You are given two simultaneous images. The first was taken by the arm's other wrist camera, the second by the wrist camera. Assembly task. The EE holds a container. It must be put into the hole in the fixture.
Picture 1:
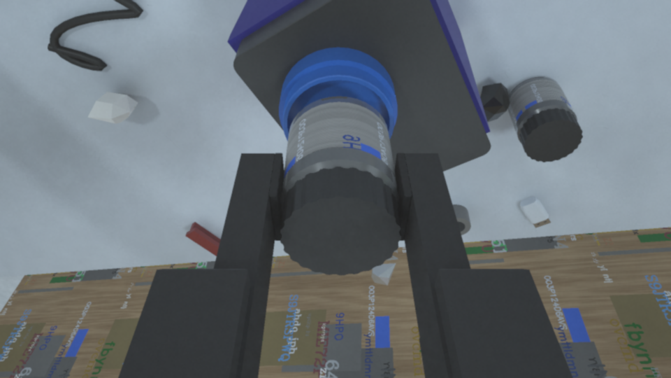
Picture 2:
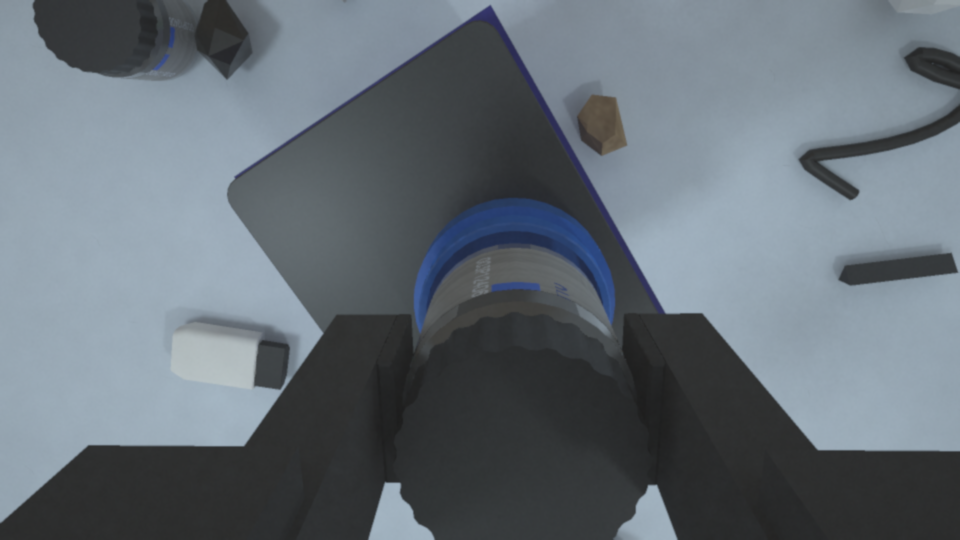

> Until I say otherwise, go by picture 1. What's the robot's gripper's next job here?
It's lined up and straight, so slide it straight in.
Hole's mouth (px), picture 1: (338, 126)
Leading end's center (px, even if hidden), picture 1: (338, 136)
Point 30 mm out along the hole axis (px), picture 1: (339, 178)
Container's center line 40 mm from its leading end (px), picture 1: (340, 214)
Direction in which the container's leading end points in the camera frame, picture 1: [0.00, -0.68, 0.73]
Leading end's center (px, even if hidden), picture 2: (514, 325)
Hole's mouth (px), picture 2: (514, 317)
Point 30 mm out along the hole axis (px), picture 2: (517, 379)
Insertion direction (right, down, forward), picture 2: [0.04, -0.29, 0.96]
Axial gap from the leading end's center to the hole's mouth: 5.9 mm
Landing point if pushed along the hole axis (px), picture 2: (514, 314)
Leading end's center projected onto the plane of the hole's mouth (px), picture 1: (338, 127)
